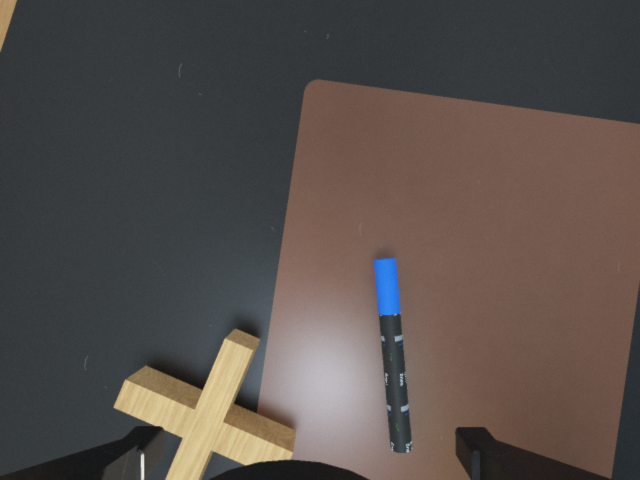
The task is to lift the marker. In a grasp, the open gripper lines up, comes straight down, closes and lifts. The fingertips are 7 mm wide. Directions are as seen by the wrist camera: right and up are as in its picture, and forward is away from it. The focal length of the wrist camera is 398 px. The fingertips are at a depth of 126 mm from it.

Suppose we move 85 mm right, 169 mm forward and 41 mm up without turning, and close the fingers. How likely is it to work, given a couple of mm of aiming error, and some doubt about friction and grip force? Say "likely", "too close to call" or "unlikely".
too close to call

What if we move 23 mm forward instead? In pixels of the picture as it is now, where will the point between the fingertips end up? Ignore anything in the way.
(310, 410)

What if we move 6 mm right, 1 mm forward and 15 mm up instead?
(328, 393)
